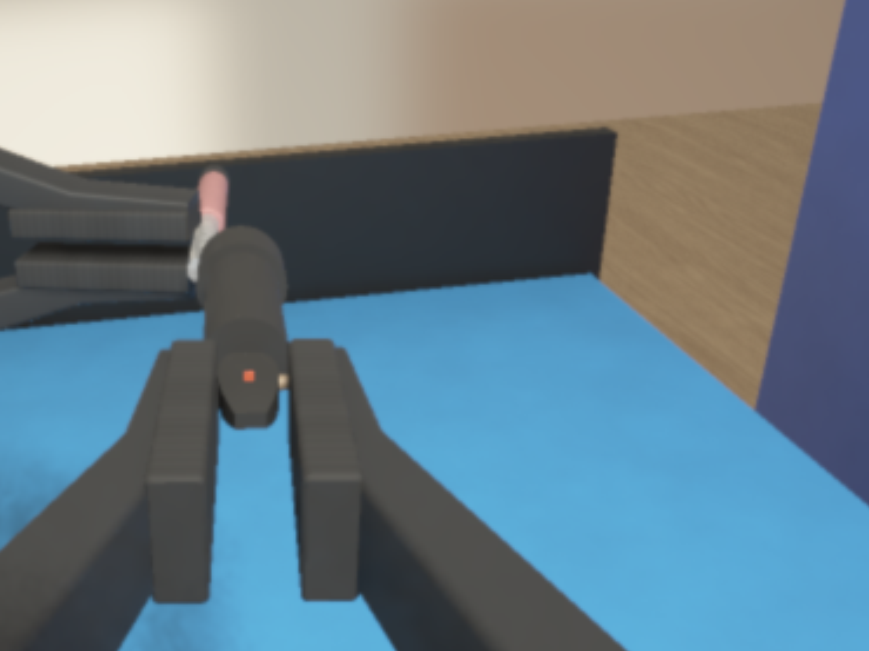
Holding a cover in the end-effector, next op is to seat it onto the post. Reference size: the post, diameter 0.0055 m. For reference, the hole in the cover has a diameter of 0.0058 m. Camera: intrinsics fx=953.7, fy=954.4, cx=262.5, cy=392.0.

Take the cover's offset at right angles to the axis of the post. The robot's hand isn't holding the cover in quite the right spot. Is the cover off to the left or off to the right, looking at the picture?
It's off to the right.

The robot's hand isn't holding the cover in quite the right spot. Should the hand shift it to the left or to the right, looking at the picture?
It should shift it to the left.

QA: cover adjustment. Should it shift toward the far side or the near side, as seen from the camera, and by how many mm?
Far side, 2 mm

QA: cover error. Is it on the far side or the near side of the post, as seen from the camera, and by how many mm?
Near side, 2 mm
